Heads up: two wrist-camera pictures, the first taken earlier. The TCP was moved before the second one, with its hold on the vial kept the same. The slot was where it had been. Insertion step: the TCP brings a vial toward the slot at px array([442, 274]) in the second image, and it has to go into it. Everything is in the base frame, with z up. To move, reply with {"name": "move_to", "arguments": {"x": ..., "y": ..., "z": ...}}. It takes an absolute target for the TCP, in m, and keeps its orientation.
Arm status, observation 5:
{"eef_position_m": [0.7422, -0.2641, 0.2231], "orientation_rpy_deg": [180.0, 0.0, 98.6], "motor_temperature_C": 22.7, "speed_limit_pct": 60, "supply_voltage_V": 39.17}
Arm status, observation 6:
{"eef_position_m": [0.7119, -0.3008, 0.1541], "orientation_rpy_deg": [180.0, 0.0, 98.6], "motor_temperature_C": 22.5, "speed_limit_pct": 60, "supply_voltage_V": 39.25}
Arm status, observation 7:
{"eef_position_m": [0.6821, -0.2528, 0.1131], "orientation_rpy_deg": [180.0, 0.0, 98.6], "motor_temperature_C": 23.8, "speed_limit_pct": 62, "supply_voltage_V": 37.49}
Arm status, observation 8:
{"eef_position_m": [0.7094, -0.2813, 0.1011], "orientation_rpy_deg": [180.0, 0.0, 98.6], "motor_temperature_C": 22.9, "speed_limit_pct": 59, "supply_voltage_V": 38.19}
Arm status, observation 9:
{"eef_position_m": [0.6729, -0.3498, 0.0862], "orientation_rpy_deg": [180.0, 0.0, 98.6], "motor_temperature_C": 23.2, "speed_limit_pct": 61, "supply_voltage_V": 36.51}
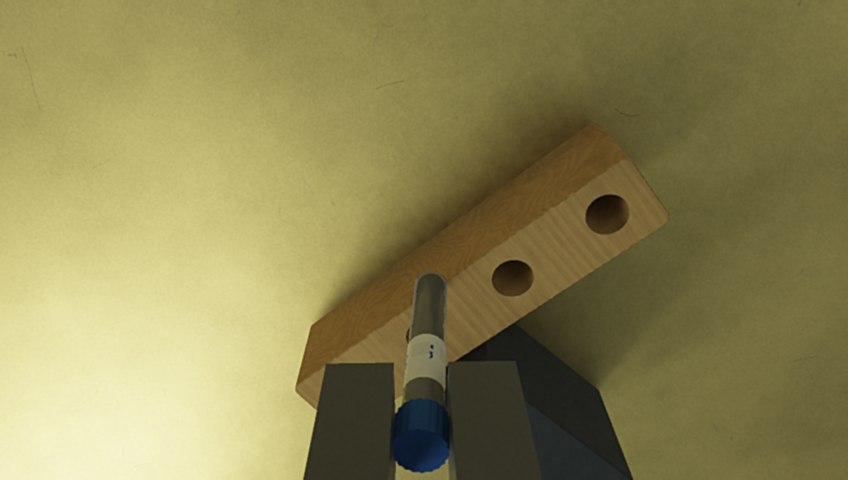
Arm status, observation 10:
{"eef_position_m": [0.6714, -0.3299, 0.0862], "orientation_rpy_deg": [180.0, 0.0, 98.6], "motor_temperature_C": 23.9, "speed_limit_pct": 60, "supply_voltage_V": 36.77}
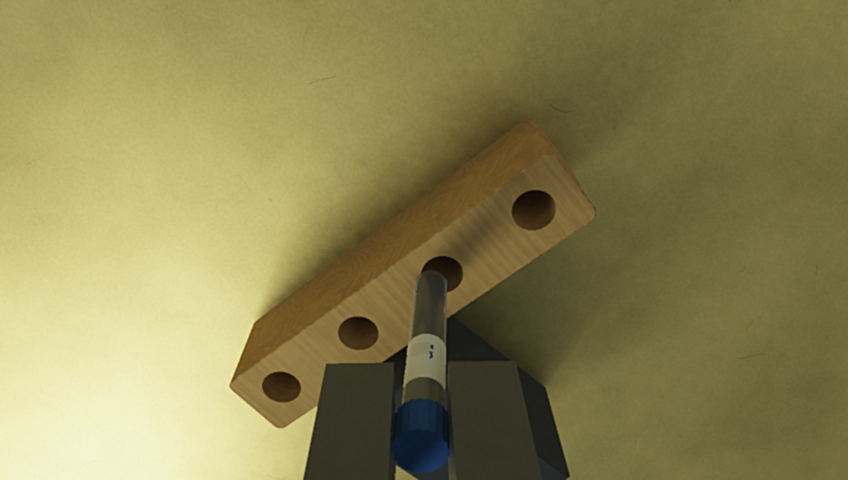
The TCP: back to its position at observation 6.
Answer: {"name": "move_to", "arguments": {"x": 0.7119, "y": -0.3008, "z": 0.1541}}

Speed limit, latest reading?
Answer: 60%
